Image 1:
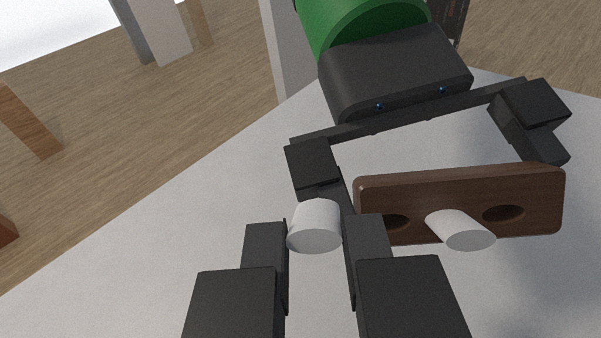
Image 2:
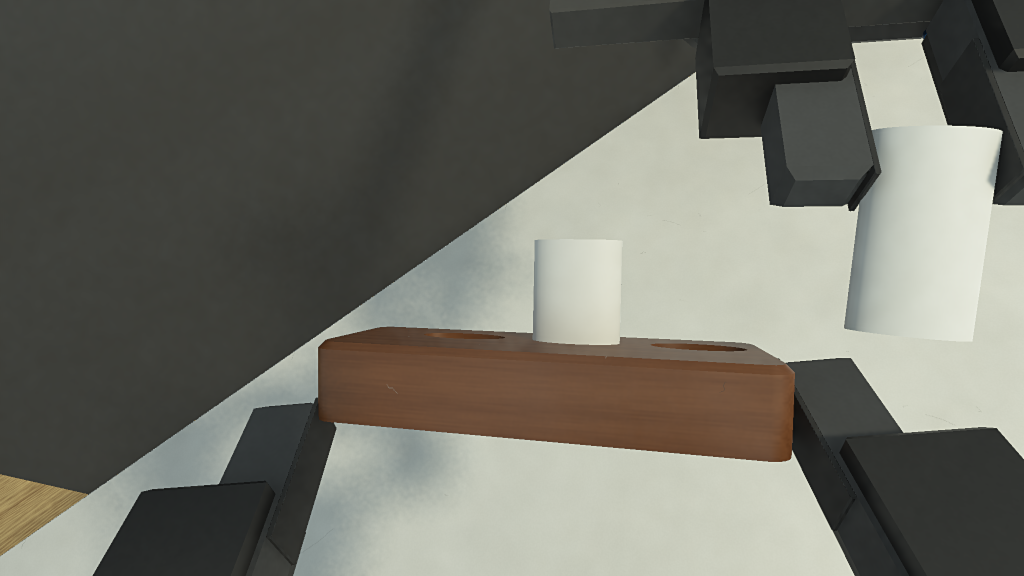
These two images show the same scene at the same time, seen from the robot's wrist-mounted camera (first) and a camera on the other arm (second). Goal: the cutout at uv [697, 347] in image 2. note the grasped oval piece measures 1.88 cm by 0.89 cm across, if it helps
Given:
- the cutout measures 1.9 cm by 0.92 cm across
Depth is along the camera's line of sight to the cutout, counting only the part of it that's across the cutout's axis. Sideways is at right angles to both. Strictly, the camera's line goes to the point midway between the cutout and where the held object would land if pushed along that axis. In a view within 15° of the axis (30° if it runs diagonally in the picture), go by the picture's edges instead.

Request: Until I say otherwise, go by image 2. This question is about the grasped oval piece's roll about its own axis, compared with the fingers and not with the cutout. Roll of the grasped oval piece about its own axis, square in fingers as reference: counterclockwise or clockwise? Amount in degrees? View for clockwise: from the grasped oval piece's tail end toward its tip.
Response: 0°
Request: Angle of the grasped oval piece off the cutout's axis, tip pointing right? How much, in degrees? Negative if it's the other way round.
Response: -4
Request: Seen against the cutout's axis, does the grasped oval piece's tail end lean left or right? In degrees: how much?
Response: right, 4°
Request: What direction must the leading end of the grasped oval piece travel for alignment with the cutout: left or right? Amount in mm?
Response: left, 33.9 mm
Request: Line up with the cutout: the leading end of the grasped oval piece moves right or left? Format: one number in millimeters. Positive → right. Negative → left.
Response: -33.9
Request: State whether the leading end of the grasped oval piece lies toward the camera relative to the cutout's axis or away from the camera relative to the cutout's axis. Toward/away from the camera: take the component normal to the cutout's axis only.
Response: toward
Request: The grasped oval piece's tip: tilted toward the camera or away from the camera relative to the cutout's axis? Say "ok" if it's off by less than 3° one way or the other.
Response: ok
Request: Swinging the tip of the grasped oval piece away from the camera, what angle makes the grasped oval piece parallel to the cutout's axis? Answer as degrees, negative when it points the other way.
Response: -1
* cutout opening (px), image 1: (389,223)
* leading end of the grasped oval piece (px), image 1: (317,208)
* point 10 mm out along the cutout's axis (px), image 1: (395,232)
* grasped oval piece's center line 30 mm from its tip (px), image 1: (313,237)
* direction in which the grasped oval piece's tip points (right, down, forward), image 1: [0.10, -0.19, 0.98]
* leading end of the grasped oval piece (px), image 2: (906,334)
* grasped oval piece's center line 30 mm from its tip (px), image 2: (930,154)
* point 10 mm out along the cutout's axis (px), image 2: (699,298)
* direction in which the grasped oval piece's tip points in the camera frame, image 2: [-0.07, 0.99, 0.08]
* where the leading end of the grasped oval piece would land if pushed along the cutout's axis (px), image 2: (904,366)
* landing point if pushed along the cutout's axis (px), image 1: (317,204)
